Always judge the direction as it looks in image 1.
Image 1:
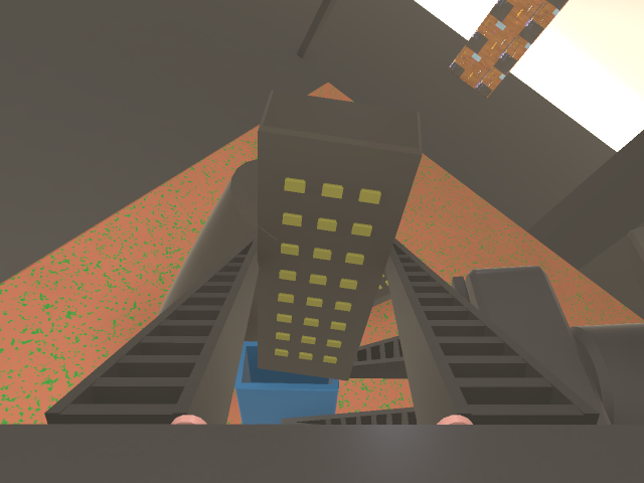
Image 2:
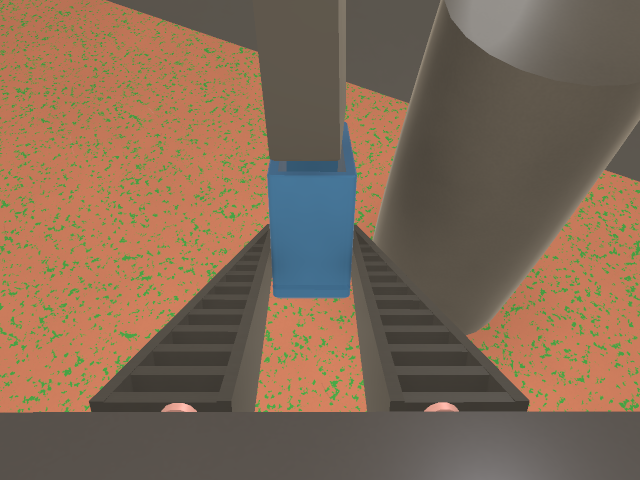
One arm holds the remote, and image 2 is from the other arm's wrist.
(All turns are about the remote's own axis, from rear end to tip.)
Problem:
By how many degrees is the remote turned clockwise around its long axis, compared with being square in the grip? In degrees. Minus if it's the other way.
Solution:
6
